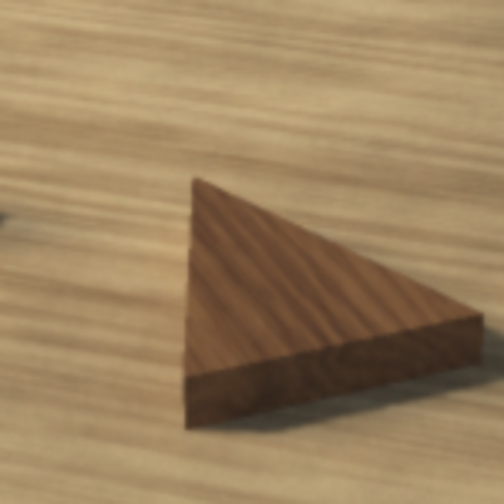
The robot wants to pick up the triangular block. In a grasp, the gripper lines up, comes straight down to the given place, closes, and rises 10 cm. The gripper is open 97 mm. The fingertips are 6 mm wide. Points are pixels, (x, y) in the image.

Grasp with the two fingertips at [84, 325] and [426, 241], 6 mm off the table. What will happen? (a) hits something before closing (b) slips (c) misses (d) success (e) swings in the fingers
d
